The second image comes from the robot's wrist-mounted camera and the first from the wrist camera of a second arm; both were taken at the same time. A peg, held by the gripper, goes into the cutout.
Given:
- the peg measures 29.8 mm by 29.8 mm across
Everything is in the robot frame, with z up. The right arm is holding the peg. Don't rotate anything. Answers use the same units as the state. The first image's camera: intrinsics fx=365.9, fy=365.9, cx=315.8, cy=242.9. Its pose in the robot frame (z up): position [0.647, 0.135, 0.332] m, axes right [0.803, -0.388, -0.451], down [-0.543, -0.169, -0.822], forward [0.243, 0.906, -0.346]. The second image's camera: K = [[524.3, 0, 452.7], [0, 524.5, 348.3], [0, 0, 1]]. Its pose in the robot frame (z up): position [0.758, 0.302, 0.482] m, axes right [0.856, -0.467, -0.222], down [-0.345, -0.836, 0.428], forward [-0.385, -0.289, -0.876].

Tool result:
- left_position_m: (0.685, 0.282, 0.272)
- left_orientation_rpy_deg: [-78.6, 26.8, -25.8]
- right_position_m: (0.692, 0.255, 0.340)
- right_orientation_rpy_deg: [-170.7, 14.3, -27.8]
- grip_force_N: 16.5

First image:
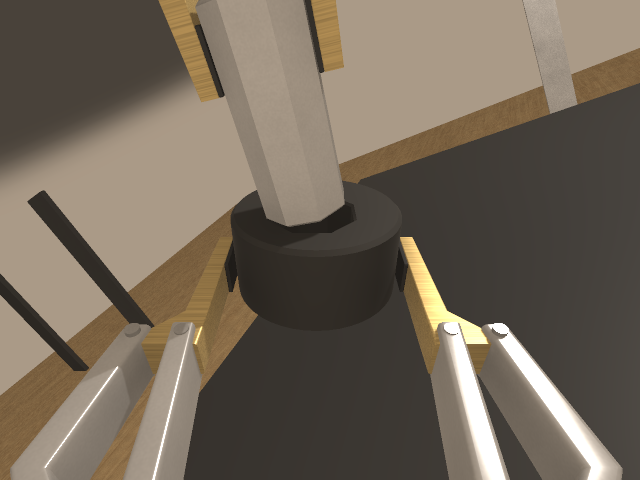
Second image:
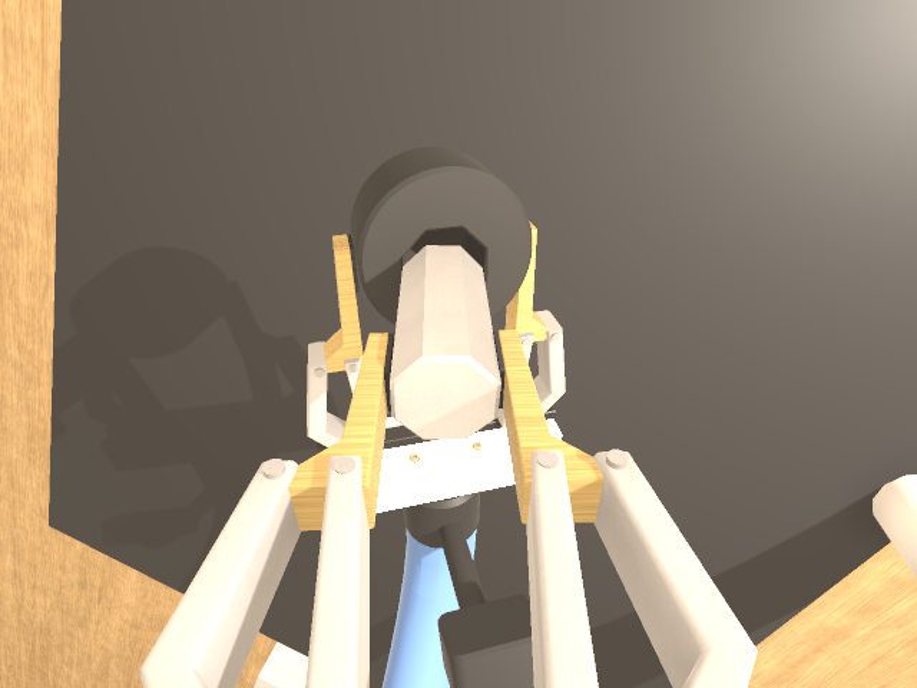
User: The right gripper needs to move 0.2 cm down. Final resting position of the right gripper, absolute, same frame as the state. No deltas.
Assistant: (0.692, 0.255, 0.338)
